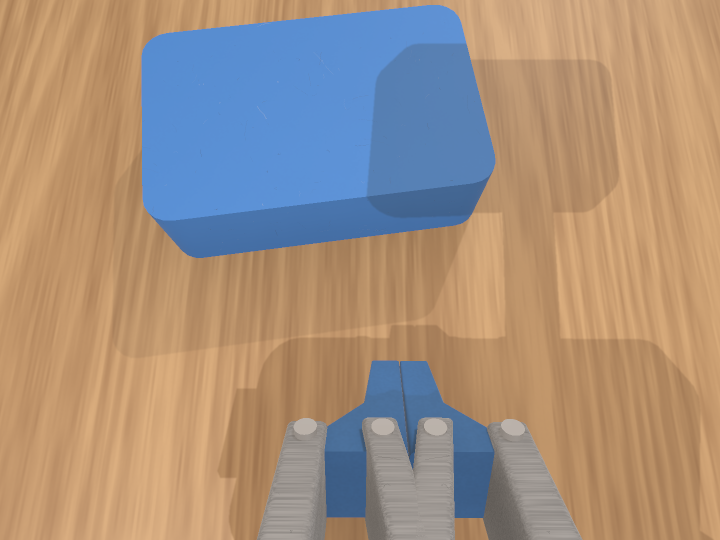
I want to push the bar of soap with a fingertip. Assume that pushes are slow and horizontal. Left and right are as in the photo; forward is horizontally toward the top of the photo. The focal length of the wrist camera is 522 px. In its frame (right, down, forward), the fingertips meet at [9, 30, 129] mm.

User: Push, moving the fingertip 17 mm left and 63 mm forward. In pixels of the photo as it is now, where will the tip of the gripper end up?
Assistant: [333, 166]

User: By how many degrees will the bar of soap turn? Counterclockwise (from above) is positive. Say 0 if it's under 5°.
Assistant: 0

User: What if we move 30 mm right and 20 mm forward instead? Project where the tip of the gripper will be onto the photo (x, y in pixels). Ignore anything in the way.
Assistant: [513, 313]

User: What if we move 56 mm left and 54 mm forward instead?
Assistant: [193, 194]

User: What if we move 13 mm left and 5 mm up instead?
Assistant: [343, 389]

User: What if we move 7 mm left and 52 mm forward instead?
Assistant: [367, 202]

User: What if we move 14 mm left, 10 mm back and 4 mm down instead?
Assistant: [342, 434]
